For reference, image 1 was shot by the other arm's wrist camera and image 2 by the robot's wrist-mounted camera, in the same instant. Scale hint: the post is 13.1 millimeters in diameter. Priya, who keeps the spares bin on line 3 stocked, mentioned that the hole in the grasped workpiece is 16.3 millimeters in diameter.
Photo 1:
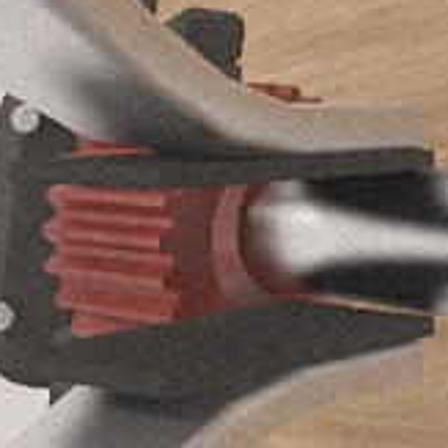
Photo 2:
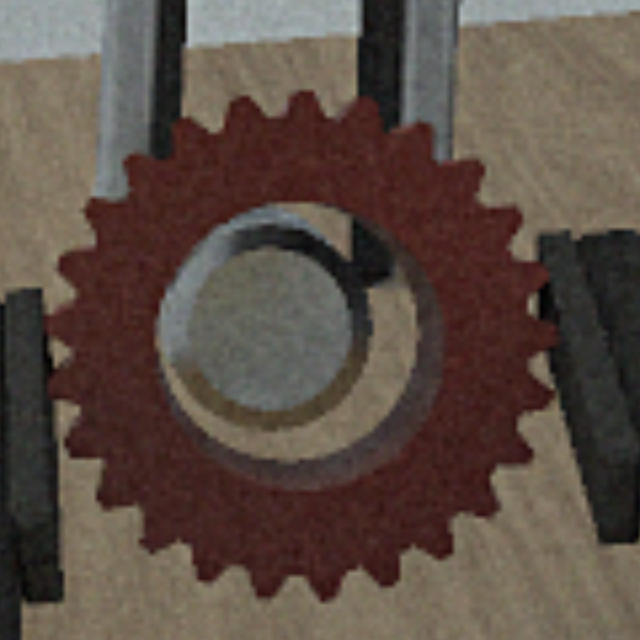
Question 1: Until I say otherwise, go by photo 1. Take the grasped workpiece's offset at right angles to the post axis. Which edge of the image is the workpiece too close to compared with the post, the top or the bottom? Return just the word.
bottom
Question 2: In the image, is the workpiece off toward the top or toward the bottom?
Bottom
